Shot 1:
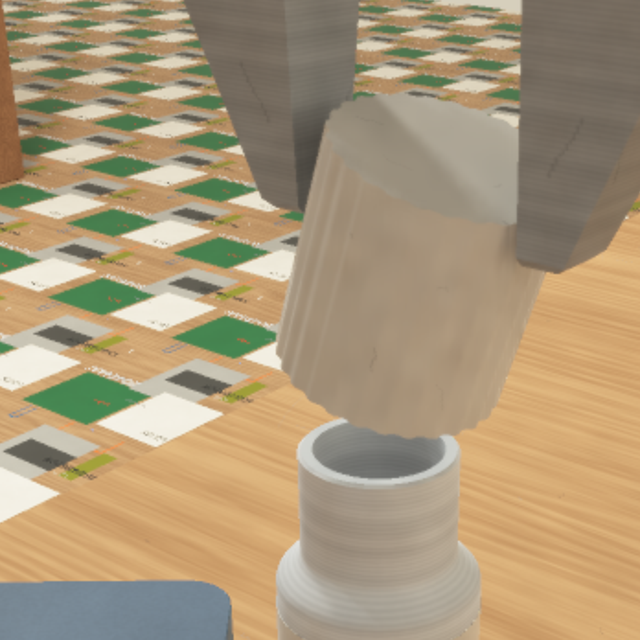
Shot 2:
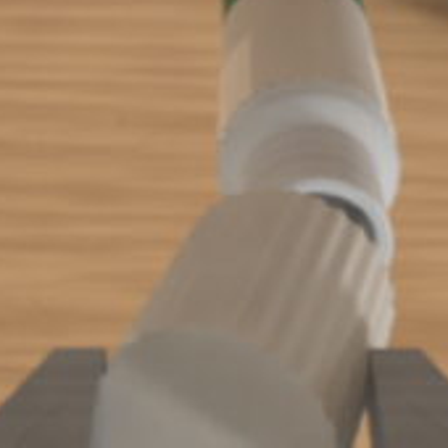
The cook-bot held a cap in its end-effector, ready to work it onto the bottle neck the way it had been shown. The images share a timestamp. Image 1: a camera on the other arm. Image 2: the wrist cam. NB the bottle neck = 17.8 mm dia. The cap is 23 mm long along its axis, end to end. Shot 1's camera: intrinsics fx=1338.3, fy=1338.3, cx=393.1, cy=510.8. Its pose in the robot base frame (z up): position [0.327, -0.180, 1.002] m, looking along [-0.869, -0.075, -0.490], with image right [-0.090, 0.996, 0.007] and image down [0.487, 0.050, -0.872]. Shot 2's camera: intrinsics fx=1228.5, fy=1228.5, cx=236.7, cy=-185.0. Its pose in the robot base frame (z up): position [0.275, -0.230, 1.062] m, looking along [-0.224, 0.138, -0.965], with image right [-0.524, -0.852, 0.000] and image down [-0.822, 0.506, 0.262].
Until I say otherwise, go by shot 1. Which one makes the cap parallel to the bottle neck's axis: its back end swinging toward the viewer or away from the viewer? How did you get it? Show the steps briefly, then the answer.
If it were straight, the cap would be seen about 67° from end-on
It's seen about 56° from end-on
Its back end leans 67 - 56 = 11° toward the viewer, so its leading end points away from the viewer
Answer: away

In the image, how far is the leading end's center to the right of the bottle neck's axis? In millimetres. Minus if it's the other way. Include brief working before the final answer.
Leading end at (388, 364), bottle neck at (379, 447)
Gap along the axis ≈ 12.0 mm
Pushed straight on, it lands at (388, 470)
Its miss has a component of 9.1 px to the right
Scale that way ≈ 9.33 px/mm
Offset = 9.1 / 9.33 = 1.0 mm
Answer: 1.0

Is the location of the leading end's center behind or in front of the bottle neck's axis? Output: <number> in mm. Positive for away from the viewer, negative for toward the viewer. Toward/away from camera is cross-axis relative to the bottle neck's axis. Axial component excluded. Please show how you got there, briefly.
Shot 1: leading end at (388, 364), bottle neck at (379, 447)
Shot 2: leading end at (286, 285), bottle neck at (316, 247)
Let g be the gap along the axis, d the offset away from shot 1's camera, and s the offset to the right in shot 1
s ≈ 1.0 mm
In shot 1 it looks 8.4 mm out along the axis: 0.89 g + 0.45 d = 8.4
In shot 2 it looks -3.6 mm across the axis (right is positive): 0.51 d - 0.86 s = -3.6
Solving: g = 12.2 mm, d = -5.4 mm
Answer: -5.4

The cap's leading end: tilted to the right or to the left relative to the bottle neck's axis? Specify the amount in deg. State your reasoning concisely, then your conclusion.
Leading end at (388, 364)
20 mm back along its center line: (441, 189)
If it were straight, that would be at (389, 167)
The difference has a component of 50.9 px to the right
At about 10.8 px/mm, that's 50.9 / 10.8 = 4.7 mm
Its back end leans asin(4.7 / 20) = 14° that way, so its leading end points to the left
Answer: left, 14°

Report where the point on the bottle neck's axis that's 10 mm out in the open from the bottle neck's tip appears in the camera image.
(379, 362)

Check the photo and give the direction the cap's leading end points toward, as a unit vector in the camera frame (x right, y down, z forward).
[-0.24, 0.73, 0.64]

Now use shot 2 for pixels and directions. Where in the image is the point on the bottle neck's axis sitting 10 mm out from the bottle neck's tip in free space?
(322, 303)

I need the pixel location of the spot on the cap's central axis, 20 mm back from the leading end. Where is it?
(227, 414)

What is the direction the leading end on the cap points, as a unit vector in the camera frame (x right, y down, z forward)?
[0.31, -0.23, 0.92]

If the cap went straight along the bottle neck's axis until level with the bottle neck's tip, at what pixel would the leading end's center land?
(282, 220)
